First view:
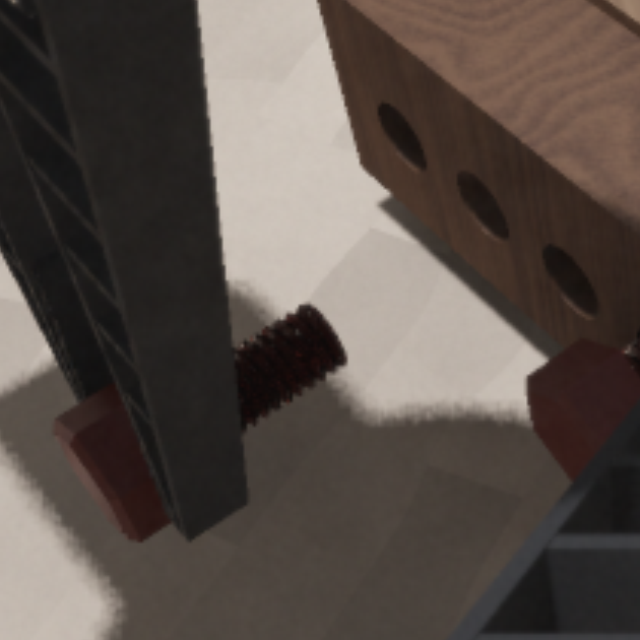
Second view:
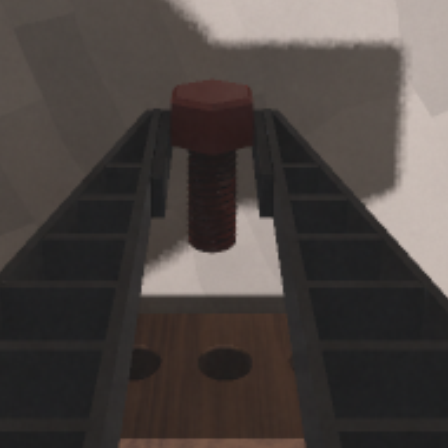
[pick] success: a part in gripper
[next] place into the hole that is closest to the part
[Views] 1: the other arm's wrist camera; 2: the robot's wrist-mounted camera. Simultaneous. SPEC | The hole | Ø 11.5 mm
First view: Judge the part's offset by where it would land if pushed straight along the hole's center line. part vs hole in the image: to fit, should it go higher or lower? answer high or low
high

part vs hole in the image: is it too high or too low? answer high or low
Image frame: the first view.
low
